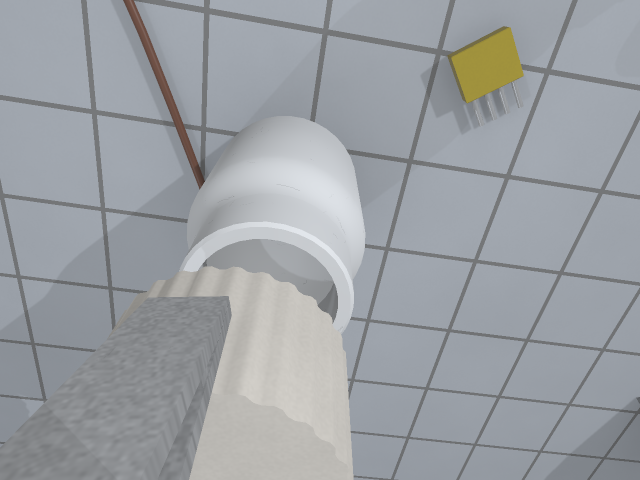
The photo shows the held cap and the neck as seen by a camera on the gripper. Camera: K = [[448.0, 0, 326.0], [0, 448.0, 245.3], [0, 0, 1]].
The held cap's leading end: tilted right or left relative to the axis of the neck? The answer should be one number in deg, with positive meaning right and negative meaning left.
0

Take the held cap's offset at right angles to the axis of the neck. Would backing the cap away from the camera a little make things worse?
Yes

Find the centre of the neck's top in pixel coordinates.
(265, 302)

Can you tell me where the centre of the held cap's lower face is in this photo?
(232, 362)

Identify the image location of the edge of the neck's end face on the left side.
(179, 285)

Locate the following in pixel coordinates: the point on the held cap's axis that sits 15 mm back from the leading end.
(219, 416)

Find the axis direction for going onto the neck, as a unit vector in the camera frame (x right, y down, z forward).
[-0.01, -0.49, 0.87]

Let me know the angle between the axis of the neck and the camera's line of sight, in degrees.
37

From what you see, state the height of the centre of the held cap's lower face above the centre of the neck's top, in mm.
18.6

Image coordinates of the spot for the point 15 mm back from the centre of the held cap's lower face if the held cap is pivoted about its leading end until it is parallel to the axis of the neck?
(219, 416)

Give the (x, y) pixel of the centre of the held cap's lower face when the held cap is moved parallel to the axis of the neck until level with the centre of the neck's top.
(245, 311)
